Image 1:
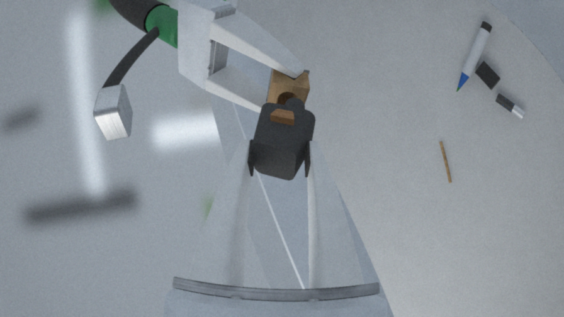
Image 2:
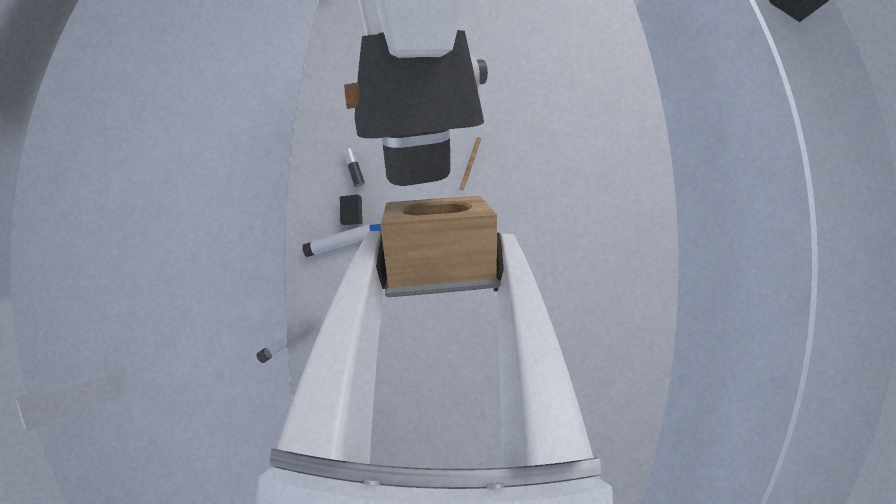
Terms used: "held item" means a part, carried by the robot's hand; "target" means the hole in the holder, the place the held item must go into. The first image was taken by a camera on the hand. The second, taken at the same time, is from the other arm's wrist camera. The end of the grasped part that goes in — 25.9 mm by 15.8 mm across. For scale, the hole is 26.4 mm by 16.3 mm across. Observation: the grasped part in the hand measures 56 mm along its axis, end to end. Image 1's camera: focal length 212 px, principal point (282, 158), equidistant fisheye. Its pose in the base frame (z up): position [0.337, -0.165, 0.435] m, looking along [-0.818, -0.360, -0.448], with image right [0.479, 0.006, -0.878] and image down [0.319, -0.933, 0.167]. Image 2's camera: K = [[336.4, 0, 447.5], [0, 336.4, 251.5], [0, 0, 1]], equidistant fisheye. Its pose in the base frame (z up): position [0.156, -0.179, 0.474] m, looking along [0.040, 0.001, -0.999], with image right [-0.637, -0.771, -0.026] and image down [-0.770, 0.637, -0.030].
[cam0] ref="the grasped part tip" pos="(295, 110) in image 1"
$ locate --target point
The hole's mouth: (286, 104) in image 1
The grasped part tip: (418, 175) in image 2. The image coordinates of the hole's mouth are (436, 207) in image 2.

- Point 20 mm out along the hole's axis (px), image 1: (286, 120)
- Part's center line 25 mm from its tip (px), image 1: (286, 130)
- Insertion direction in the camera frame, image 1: [0.02, -0.82, 0.58]
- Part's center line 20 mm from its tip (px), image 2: (415, 127)
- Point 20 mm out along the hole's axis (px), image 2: (433, 157)
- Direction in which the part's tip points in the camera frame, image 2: [0.02, 0.78, 0.62]
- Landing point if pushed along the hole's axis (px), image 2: (420, 204)
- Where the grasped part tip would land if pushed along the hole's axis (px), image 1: (294, 100)

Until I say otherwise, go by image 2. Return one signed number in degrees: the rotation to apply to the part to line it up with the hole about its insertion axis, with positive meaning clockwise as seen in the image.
10

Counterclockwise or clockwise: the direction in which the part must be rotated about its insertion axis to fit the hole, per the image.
clockwise

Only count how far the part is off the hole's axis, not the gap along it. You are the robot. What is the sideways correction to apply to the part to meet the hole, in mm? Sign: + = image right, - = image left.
+6 mm

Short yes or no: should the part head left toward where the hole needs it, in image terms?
No

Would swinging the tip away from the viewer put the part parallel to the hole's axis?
No

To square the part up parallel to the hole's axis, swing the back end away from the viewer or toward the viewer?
Away

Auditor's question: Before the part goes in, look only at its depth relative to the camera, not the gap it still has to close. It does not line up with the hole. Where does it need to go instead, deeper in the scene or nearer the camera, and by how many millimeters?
Nearer the camera, 6 mm

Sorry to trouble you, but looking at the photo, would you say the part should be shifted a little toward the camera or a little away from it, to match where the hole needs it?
toward

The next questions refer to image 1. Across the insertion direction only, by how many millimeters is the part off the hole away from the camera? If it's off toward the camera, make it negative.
-4 mm
